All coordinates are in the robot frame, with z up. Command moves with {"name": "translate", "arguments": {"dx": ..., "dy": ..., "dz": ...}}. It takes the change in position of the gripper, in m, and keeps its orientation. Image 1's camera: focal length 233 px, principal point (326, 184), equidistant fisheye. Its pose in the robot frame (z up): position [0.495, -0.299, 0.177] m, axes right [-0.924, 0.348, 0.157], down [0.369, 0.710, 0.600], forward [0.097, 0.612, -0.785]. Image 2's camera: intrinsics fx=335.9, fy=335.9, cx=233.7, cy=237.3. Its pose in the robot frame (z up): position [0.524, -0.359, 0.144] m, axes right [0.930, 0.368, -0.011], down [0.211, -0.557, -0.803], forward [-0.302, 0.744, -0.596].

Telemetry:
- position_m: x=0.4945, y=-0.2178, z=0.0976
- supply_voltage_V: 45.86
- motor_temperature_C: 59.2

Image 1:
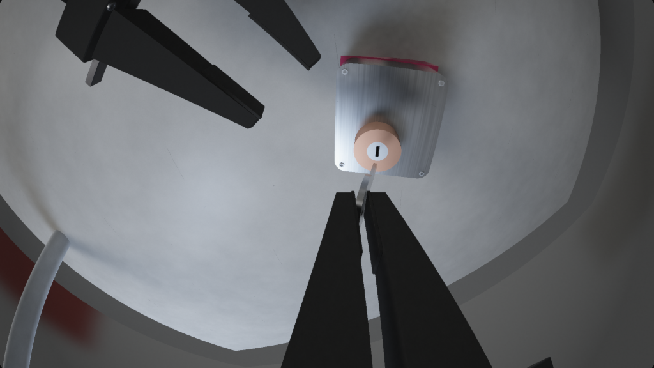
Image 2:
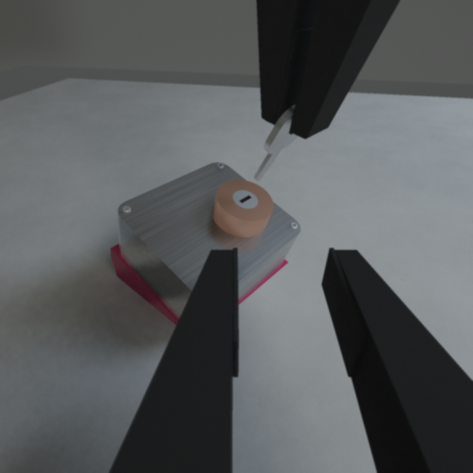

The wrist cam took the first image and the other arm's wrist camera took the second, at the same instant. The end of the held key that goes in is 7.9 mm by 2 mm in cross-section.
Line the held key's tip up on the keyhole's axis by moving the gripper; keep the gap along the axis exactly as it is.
{"name": "translate", "arguments": {"dx": -0.0020, "dy": -0.0024, "dz": 0.0004}}
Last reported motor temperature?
59.2 C
